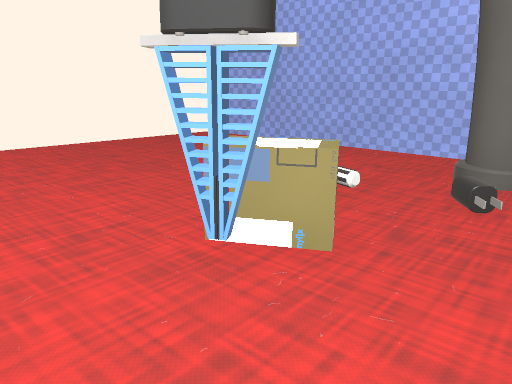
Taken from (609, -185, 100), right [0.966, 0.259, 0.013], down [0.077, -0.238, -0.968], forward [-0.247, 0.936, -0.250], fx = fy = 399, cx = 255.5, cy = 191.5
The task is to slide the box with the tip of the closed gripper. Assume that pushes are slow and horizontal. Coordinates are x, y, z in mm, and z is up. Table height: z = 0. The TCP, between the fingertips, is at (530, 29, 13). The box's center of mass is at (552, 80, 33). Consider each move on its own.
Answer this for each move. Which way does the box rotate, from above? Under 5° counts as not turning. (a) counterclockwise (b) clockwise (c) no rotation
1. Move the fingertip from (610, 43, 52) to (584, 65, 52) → a
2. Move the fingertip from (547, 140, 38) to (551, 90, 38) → c
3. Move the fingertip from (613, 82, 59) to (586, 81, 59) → c
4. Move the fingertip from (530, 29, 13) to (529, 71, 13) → b
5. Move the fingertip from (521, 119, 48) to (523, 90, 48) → a
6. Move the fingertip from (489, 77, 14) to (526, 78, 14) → c
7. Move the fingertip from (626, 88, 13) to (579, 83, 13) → c
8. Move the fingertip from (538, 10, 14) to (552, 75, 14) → c
